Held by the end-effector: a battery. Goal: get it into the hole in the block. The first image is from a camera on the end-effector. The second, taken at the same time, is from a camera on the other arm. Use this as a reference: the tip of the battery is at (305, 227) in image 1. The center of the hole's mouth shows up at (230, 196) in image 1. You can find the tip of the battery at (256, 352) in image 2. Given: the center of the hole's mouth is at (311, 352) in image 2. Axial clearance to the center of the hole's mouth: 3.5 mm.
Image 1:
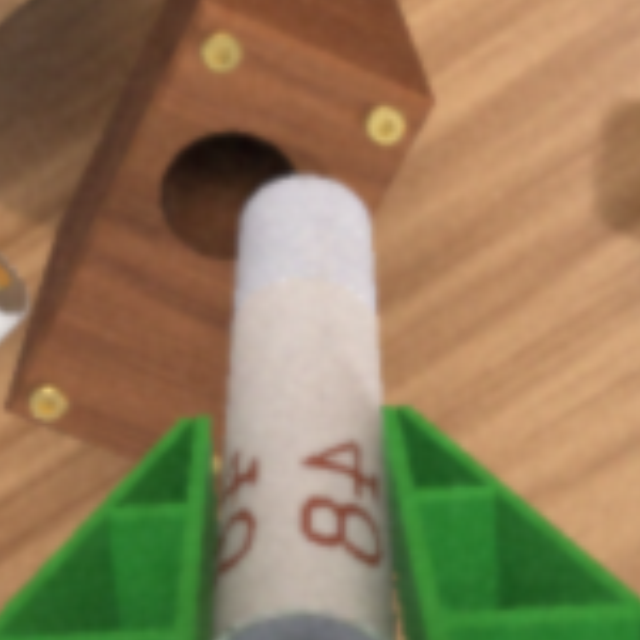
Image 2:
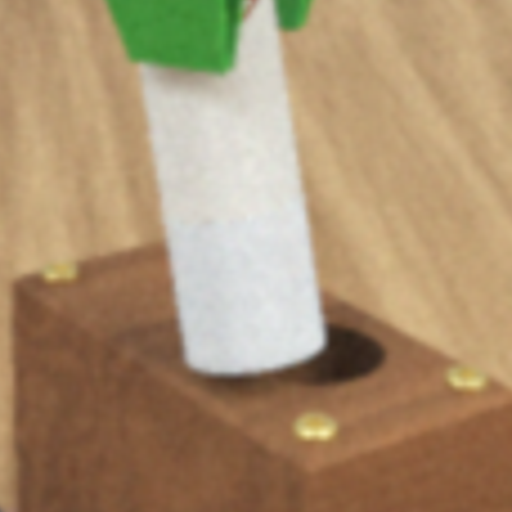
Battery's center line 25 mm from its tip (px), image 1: (304, 359)
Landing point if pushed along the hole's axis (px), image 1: (304, 215)
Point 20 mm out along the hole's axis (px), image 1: (229, 268)
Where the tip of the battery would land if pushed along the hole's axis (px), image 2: (255, 376)
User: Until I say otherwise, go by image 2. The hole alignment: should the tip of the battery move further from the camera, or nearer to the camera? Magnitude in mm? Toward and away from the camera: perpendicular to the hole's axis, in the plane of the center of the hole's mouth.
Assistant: Further, 8 mm
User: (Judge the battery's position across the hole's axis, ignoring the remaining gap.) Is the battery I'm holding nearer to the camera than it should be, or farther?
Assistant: It's nearer than it should be.
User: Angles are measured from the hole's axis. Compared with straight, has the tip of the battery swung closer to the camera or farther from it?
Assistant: closer
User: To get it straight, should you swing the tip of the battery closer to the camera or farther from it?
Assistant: farther
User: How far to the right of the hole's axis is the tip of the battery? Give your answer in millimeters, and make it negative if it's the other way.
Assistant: -7
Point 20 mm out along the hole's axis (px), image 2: (314, 215)
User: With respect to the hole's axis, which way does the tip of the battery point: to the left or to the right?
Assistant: Right
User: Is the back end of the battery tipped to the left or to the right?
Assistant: left
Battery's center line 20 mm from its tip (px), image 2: (233, 206)
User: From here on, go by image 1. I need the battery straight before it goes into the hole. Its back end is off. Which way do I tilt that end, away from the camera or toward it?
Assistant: Toward the camera.
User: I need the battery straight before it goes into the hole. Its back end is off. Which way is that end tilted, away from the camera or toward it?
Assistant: Away from the camera.
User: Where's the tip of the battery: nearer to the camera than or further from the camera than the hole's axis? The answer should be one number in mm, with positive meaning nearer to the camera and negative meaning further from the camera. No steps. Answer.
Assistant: -3
